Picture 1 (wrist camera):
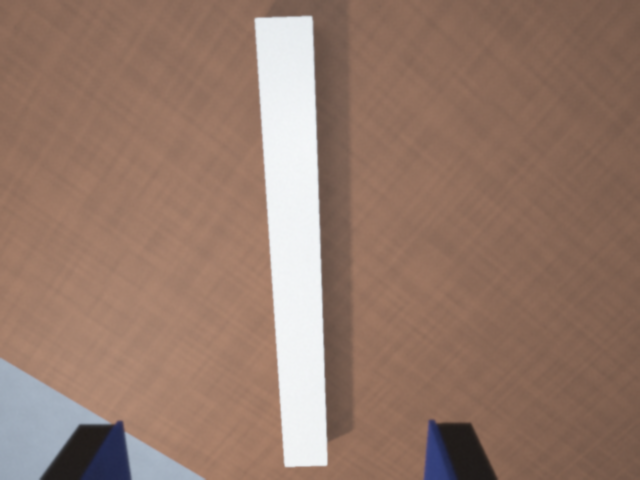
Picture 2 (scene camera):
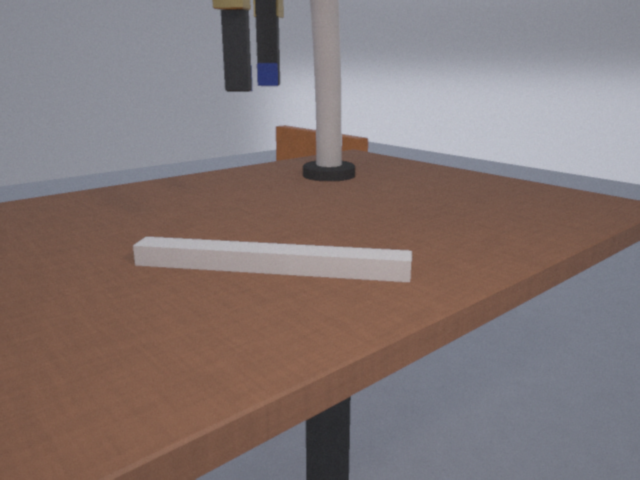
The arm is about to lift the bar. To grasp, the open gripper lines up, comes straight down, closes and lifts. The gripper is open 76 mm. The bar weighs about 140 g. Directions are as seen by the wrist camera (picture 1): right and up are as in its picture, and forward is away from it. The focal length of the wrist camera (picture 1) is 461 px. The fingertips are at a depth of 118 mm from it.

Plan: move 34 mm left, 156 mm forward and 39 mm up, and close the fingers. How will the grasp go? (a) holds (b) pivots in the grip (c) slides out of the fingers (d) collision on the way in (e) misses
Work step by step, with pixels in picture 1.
Open fingertips: (179, 266) and (307, 266)
Their height above the table: 7 mm
Way in: a finger hits the bar at (309, 258).
Answer: d

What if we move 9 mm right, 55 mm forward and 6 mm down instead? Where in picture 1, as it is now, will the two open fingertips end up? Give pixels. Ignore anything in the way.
(213, 400) and (416, 400)

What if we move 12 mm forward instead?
(145, 433) and (415, 432)
